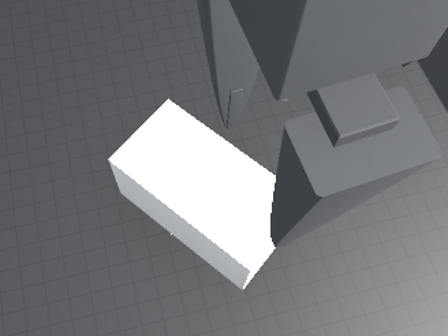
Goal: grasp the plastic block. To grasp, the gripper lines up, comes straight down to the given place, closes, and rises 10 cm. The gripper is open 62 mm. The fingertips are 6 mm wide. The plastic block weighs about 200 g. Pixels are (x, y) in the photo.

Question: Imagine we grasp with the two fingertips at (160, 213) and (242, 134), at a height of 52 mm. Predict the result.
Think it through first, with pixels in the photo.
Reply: Way in: clear.
Between the pads: nothing. They close 3 mm short of it.
Answer: The fingers miss it, and close on air.
